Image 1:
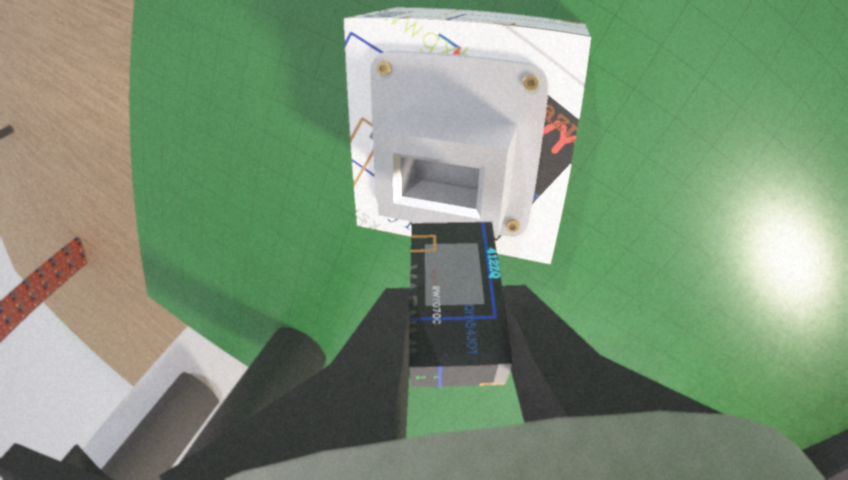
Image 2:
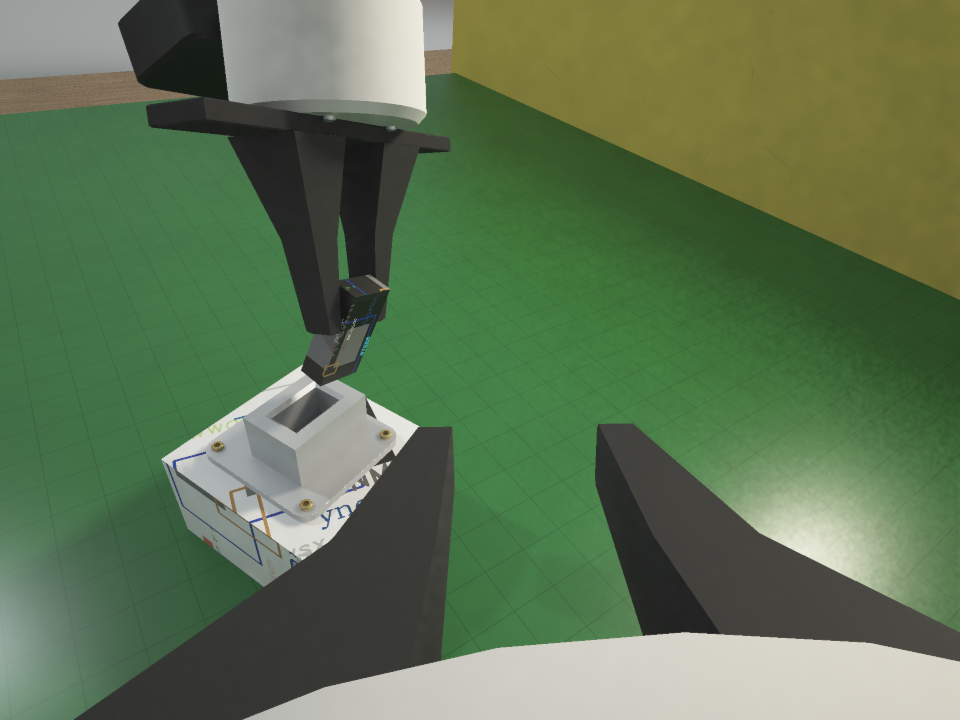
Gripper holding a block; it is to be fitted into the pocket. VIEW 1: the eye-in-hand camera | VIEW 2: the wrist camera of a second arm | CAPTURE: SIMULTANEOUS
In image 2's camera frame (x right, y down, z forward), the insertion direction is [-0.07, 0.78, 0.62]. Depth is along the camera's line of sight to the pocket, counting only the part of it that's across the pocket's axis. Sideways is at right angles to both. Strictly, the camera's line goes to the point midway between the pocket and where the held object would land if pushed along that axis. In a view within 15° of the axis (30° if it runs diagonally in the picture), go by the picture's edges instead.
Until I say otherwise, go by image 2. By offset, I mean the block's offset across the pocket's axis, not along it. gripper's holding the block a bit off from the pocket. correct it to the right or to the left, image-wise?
to the left
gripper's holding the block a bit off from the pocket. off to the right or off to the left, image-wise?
to the right
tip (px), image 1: (451, 235)
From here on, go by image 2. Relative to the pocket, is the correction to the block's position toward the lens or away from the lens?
Toward the lens
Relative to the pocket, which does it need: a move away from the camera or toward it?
toward
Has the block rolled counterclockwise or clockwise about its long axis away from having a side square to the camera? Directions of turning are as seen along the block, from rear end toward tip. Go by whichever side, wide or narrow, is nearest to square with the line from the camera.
clockwise
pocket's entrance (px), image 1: (436, 185)
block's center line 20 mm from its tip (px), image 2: (344, 331)
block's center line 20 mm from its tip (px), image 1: (455, 295)
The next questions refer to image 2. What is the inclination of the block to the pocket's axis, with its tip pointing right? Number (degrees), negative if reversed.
-22
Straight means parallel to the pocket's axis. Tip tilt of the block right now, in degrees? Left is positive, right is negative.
+22°
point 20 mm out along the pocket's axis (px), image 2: (300, 369)
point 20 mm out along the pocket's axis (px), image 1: (415, 219)
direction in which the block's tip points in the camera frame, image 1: [-0.01, -0.74, 0.67]
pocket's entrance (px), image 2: (306, 405)
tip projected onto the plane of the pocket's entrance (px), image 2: (332, 400)
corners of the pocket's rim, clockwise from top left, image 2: (271, 415), (315, 383), (339, 397), (295, 430)
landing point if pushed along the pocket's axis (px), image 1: (465, 208)
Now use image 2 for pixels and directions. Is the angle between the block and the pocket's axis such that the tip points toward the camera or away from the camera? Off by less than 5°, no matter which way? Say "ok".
ok
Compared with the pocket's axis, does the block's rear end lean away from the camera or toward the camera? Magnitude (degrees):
away, 2°
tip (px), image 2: (329, 371)
